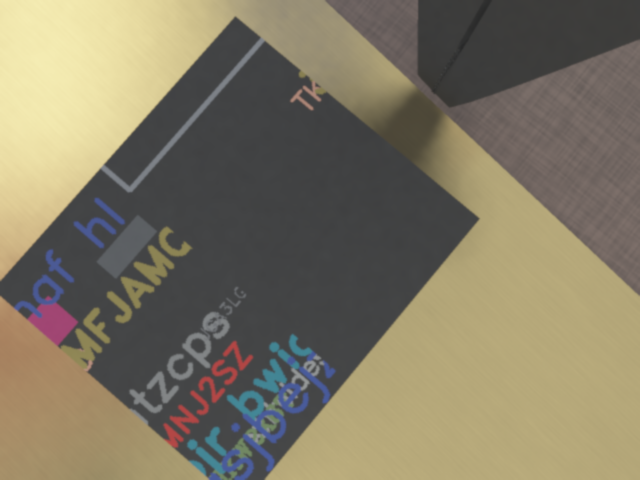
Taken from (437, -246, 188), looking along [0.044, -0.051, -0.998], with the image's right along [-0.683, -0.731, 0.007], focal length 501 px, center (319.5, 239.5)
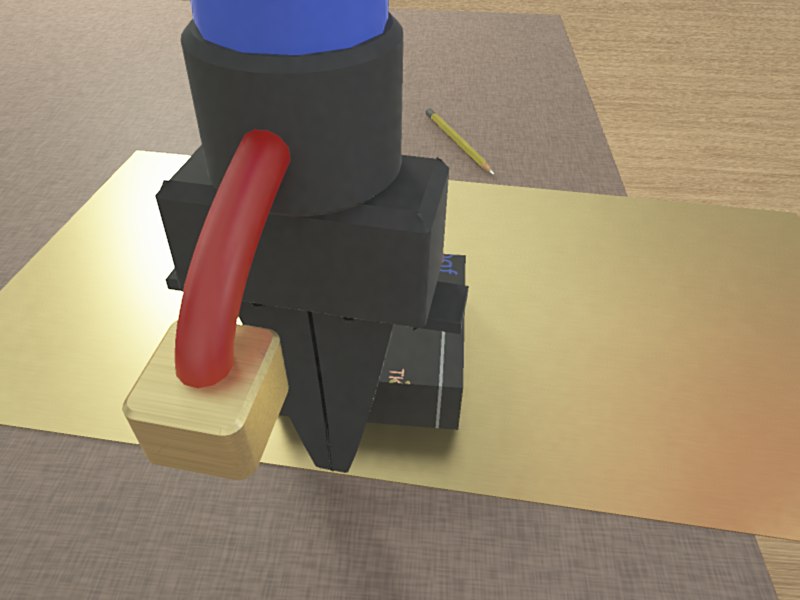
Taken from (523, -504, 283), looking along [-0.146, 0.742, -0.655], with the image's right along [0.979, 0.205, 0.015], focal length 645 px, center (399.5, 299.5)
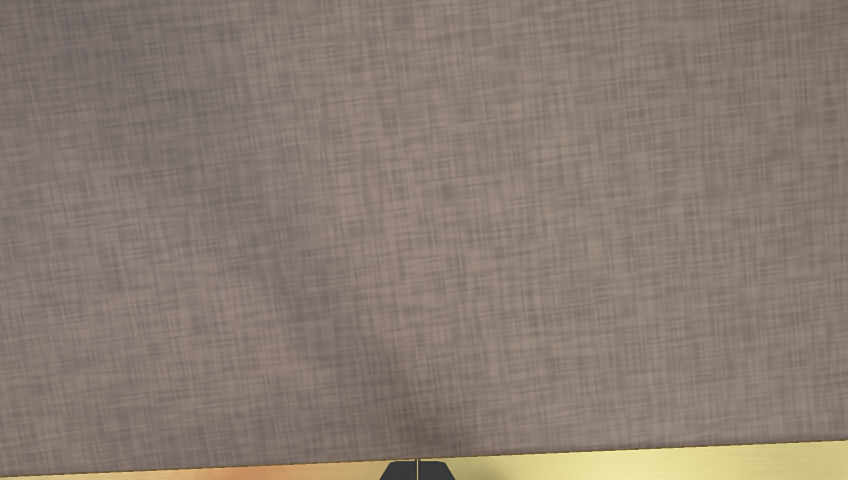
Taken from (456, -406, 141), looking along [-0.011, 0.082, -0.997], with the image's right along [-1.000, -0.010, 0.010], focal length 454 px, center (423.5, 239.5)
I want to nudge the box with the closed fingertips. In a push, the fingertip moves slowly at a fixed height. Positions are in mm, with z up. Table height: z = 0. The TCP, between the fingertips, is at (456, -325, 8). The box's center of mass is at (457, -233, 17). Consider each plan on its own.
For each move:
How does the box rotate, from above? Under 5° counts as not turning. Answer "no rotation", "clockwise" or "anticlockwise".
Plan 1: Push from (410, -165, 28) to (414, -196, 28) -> anticlockwise
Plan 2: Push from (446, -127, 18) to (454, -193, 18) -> no rotation
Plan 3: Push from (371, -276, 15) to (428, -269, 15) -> anticlockwise
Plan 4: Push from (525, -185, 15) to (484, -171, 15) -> anticlockwise
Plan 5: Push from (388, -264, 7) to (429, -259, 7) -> anticlockwise
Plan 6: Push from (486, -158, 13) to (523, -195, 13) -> clockwise
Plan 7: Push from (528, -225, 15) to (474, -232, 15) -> no rotation
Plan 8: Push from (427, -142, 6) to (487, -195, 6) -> clockwise
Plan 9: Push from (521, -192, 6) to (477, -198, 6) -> anticlockwise
